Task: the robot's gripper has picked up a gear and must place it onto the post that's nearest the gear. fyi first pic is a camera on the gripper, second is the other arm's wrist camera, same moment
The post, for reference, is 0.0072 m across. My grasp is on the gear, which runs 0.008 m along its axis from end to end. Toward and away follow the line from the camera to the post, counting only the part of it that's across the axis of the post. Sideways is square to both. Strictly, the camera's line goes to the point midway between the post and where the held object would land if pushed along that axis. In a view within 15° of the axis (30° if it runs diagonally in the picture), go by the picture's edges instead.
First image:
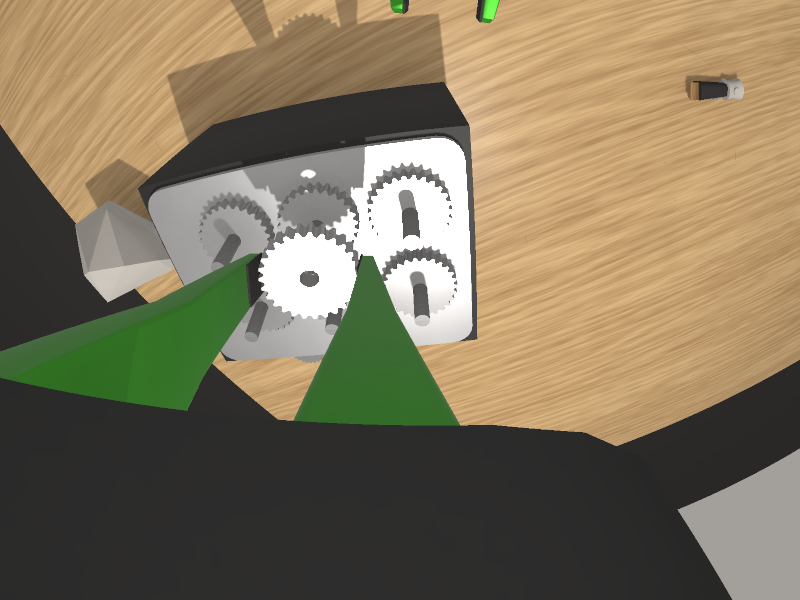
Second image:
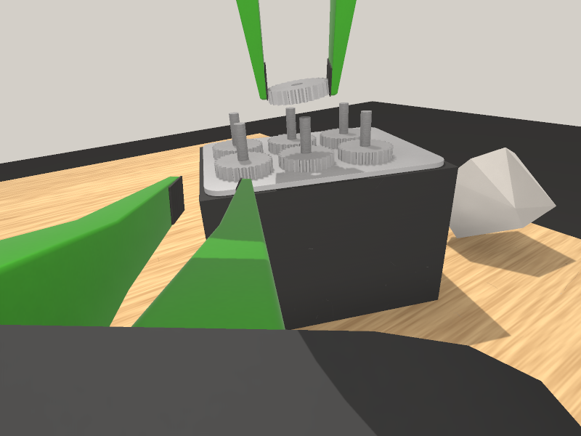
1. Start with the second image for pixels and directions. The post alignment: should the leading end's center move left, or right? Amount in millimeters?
Right, 3.2 mm
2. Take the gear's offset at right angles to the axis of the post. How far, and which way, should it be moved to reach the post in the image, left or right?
3.2 mm right
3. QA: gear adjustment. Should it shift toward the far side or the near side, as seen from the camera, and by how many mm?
Far side, 3.7 mm
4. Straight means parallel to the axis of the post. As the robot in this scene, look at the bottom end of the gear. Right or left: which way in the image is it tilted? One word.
right
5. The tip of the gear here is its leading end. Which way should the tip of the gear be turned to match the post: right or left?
Left
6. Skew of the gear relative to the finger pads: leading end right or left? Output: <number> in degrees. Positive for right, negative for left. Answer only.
6
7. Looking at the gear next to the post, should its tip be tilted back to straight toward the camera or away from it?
Its tip should be tilted back toward the camera.
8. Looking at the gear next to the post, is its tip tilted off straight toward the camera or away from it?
Its tip is tilted off away from the camera.
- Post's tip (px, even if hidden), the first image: [308, 255]
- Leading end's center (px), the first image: [310, 267]
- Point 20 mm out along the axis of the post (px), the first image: [299, 285]
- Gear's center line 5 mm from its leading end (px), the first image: [309, 274]
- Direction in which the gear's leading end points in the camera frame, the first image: [-0.12, -0.61, 0.79]
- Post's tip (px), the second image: [304, 117]
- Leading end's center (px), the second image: [298, 97]
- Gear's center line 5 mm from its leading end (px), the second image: [297, 89]
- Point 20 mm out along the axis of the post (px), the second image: [303, 84]
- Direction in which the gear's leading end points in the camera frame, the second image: [0.16, 0.86, 0.48]
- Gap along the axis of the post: 12.8 mm
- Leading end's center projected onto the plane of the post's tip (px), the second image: [299, 118]
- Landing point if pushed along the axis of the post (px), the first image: [315, 248]
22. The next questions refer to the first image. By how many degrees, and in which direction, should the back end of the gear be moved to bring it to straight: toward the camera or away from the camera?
5°, away from the camera
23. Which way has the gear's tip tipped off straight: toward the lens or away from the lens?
Away from the lens, by 5°.
